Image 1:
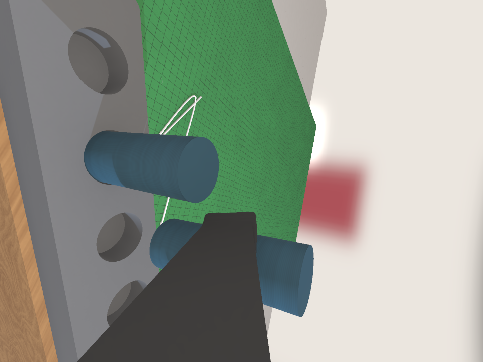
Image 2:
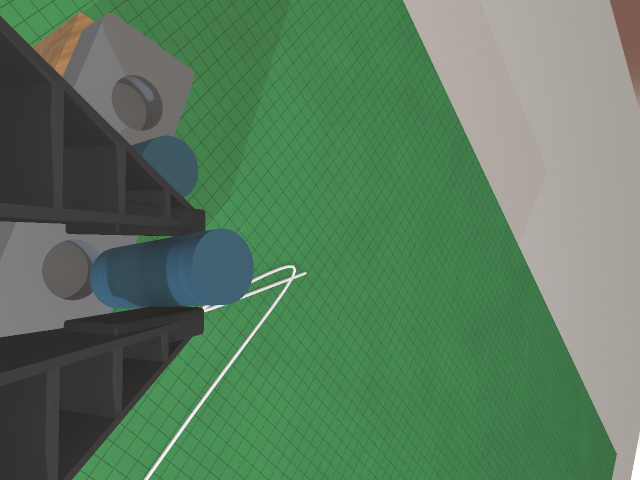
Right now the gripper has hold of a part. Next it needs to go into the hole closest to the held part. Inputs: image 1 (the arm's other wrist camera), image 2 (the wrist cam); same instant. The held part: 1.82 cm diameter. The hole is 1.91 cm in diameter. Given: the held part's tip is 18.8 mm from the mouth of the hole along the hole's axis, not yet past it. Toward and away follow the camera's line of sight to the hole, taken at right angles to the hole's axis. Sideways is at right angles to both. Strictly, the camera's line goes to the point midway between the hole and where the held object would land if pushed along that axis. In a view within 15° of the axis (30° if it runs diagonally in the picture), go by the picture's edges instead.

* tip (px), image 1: (169, 243)
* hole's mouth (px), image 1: (121, 236)
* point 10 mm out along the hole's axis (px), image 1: (139, 243)
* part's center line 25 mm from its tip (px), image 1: (227, 258)
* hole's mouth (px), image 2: (74, 269)
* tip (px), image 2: (119, 277)
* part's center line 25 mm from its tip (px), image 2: (166, 272)
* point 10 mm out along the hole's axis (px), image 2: (88, 269)
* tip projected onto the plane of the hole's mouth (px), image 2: (91, 277)
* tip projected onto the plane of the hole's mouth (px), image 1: (135, 231)

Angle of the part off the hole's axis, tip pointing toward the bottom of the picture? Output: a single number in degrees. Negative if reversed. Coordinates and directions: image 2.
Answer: 4

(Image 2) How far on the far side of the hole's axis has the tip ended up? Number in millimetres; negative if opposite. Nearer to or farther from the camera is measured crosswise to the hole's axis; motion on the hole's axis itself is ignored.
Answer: 6

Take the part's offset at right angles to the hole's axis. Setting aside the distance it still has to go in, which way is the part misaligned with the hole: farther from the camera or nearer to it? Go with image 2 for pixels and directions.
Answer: Farther

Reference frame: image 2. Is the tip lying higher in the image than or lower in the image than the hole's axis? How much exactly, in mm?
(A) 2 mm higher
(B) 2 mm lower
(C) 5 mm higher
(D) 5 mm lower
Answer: B

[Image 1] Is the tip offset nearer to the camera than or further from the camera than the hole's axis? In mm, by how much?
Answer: 5 mm further

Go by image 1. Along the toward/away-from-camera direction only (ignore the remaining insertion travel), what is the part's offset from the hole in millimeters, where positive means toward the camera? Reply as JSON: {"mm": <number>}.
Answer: {"mm": -5}

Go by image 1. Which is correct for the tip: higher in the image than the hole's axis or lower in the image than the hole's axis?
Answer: higher

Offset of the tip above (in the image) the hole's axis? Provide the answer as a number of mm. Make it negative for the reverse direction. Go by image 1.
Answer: 4
